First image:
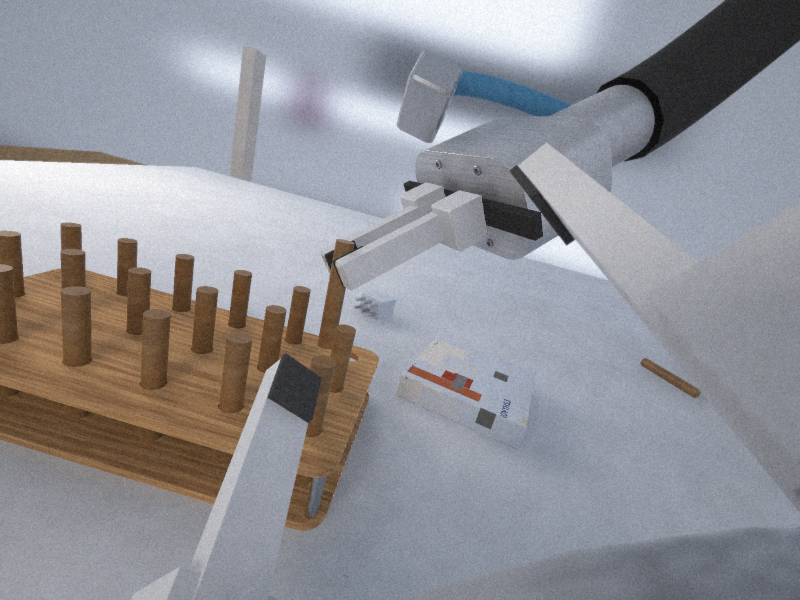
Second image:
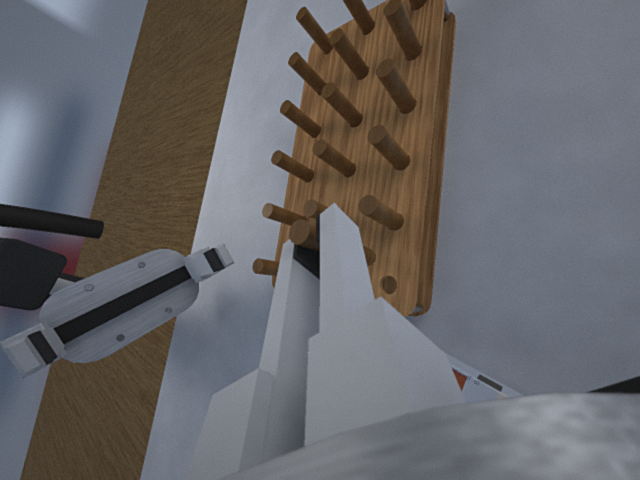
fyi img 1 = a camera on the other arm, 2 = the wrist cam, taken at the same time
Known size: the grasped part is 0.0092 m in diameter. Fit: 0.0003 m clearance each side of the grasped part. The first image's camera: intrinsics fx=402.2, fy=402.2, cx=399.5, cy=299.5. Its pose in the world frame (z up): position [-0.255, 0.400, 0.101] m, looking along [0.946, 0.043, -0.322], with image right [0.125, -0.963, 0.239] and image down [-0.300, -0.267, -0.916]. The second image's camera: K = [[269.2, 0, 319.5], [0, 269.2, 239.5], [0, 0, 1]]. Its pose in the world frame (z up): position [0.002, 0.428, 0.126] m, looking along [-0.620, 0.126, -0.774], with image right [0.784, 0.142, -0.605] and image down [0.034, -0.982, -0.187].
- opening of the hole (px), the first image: (350, 356)
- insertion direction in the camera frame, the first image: [-0.24, 0.92, 0.32]
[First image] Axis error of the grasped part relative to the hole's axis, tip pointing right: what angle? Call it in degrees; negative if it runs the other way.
+1.1
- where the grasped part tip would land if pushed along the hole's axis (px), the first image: (323, 357)
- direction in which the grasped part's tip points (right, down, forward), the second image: [0.57, 0.21, 0.79]
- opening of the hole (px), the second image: (388, 284)
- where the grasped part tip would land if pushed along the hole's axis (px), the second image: (374, 259)
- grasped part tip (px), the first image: (326, 345)
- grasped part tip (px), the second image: (367, 257)
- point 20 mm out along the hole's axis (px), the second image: (370, 282)
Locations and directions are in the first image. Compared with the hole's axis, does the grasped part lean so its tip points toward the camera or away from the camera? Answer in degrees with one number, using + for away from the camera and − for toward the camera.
-2.3
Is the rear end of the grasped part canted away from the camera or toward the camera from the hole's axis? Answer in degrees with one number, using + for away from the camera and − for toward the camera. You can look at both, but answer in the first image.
+2.3
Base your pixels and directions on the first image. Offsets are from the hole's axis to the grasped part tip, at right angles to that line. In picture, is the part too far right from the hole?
No
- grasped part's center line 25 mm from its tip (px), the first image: (334, 301)
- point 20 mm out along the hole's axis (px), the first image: (357, 324)
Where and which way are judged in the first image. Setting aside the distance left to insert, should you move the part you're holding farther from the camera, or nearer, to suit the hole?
Farther
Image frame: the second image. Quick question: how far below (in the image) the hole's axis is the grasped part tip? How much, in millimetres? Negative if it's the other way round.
-11.7
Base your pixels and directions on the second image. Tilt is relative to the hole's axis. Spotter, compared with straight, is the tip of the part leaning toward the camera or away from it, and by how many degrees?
Away from the camera, 1.9°
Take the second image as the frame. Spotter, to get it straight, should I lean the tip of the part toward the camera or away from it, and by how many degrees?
Toward the camera, 1.9°
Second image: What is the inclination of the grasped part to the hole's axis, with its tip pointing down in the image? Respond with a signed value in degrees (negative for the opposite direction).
+1.6
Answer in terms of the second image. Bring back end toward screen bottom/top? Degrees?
Toward screen bottom, 1.6°
